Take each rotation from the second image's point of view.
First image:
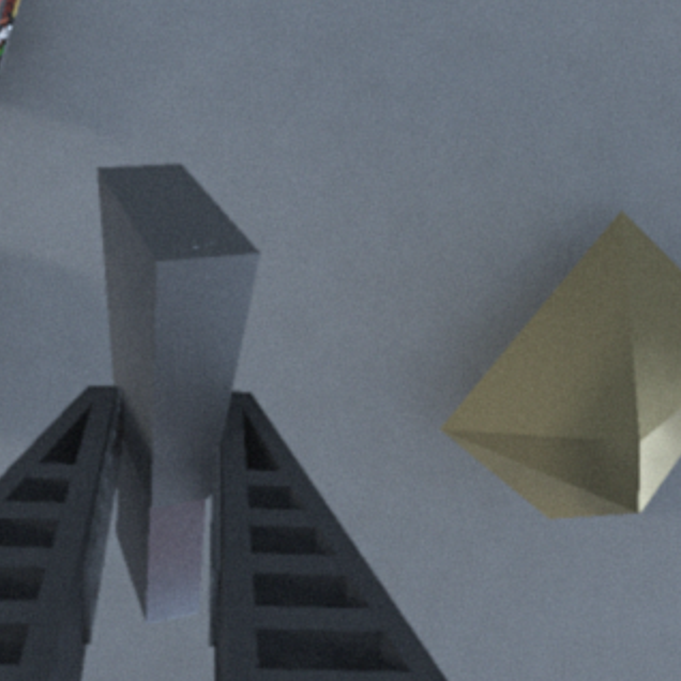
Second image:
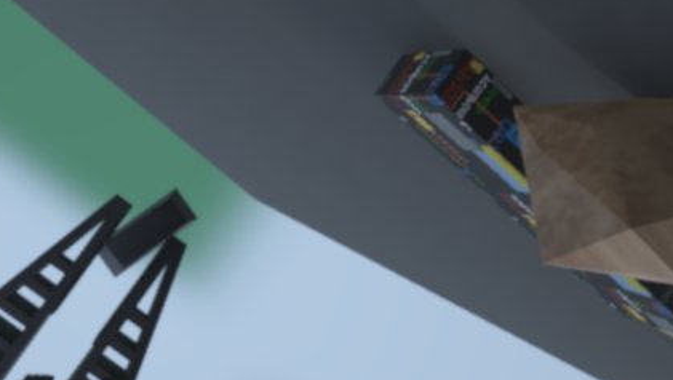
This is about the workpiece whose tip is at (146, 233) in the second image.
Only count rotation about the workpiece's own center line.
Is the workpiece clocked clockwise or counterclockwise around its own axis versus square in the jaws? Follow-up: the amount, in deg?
clockwise, 18 degrees
